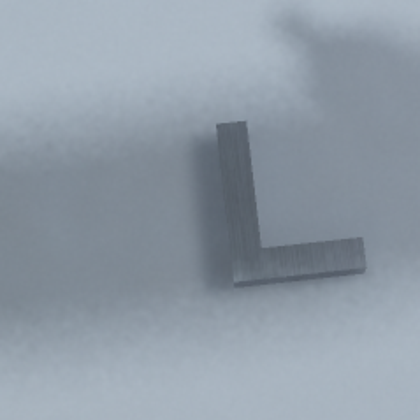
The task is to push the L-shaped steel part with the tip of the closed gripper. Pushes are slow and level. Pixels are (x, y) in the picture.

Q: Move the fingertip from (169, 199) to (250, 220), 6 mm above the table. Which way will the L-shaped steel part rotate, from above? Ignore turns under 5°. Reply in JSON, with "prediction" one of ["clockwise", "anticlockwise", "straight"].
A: {"prediction": "straight"}
